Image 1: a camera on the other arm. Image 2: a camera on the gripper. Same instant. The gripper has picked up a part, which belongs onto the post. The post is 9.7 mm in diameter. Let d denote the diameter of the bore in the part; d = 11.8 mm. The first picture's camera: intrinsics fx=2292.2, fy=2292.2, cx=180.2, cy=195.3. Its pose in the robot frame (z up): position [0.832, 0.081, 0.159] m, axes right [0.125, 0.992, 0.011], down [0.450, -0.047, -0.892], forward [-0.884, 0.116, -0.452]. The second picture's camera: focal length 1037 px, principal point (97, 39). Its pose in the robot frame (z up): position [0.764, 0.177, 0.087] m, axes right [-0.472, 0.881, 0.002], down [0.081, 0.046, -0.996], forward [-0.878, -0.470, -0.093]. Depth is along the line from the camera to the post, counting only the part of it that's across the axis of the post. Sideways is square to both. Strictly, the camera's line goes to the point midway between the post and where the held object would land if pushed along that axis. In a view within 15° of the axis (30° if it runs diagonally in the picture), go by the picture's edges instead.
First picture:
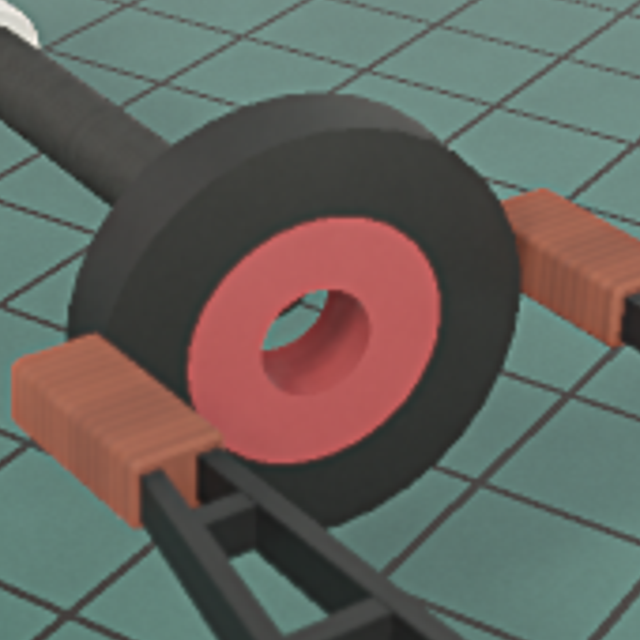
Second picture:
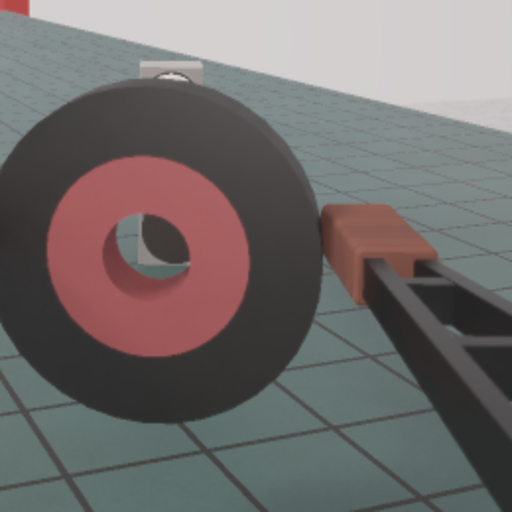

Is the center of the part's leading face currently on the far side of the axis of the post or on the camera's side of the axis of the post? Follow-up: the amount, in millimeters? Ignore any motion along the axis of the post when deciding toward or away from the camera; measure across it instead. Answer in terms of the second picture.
Camera's side, 0.1 mm
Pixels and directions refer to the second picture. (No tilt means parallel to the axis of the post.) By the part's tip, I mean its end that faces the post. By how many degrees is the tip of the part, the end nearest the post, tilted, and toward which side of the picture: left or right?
9° to the right
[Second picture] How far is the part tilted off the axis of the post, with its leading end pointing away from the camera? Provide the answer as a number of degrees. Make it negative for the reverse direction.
0
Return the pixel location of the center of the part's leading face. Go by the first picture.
(275, 298)
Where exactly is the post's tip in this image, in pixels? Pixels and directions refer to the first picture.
(277, 278)
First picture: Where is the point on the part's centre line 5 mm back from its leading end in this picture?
(296, 321)
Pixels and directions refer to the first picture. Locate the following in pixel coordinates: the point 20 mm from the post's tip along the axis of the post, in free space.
(393, 365)
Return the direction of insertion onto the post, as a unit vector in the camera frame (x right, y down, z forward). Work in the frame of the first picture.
[-0.52, -0.39, 0.76]
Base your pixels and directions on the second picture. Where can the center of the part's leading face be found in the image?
(157, 237)
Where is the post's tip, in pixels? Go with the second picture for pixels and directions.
(175, 231)
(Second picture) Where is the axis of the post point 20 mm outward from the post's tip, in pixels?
(176, 275)
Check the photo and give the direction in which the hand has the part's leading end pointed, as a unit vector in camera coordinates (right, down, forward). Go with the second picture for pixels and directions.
[0.22, -0.09, 0.97]
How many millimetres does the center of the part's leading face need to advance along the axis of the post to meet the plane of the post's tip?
3.5 mm
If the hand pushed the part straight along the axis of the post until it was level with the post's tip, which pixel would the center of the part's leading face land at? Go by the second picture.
(157, 230)
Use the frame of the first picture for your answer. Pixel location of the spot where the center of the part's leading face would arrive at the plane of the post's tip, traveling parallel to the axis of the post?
(256, 283)
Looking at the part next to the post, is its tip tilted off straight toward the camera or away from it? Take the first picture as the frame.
Its tip is tilted off away from the camera.
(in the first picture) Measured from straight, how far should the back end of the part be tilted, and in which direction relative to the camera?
6°, away from the camera
